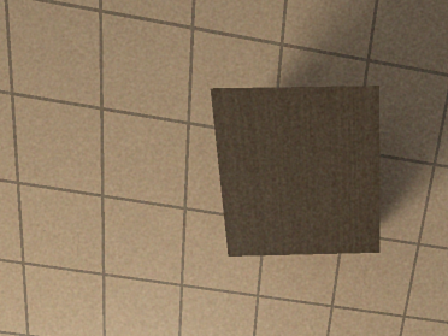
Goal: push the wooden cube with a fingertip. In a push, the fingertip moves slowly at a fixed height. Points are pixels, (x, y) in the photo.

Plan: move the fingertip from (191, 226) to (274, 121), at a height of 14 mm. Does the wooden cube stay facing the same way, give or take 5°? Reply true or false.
false
